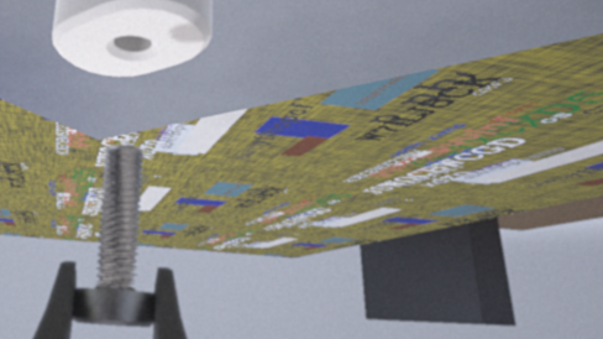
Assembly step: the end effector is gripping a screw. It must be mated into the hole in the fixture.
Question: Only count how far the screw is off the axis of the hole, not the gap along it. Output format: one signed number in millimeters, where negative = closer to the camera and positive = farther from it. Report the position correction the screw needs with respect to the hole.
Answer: 3.2

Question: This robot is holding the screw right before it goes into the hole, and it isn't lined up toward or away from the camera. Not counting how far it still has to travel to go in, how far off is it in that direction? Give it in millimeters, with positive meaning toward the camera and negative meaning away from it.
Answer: +3.2 mm

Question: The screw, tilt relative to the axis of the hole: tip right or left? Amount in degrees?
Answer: 0°
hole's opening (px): (132, 49)
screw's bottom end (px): (124, 150)
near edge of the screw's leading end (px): (125, 144)
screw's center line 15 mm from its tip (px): (117, 251)
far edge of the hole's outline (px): (131, 58)
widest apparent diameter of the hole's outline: 39 px
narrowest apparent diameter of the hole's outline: 19 px
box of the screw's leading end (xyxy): [105, 144, 143, 155]
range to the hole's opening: 8.8 cm
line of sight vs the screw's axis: 73°

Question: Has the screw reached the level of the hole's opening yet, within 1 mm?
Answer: no
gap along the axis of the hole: 1.89 cm
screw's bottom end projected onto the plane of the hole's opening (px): (132, 39)
